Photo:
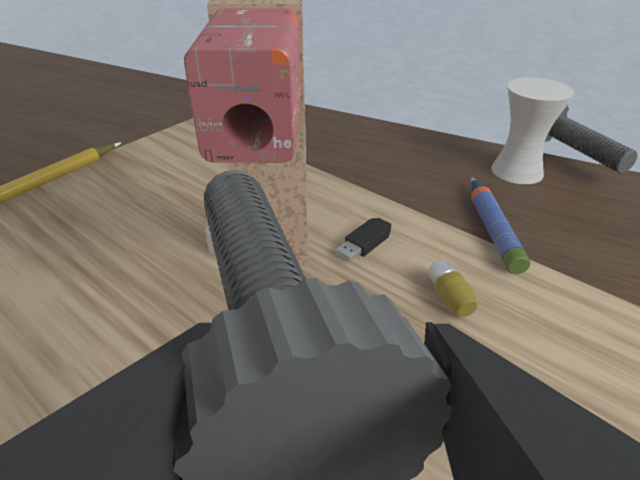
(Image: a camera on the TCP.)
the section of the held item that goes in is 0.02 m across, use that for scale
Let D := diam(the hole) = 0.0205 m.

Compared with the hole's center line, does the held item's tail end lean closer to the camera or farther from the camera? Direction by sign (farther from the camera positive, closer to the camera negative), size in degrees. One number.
-12

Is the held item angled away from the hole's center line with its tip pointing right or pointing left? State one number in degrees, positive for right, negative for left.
-15

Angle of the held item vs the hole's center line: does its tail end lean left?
no

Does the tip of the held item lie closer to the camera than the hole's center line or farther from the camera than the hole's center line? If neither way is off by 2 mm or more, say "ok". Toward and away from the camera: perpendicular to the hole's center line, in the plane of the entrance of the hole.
farther

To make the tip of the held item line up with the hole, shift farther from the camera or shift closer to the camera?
closer

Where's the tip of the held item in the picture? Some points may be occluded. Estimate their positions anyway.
(233, 196)

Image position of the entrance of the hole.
(247, 128)

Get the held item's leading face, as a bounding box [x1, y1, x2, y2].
[205, 171, 260, 220]

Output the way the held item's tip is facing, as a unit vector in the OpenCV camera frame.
[-0.30, -0.50, 0.81]

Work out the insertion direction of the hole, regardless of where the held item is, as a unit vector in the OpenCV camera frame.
[0.01, -0.61, 0.79]

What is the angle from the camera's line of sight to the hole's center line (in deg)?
26°

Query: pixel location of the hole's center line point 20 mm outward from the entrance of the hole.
(240, 152)

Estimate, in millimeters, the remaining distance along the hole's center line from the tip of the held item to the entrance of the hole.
42.9 mm

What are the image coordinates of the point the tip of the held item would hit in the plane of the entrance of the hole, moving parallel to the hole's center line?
(249, 138)

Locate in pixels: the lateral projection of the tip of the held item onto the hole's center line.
(231, 185)

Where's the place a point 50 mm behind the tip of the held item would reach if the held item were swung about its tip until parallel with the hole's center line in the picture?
(203, 305)
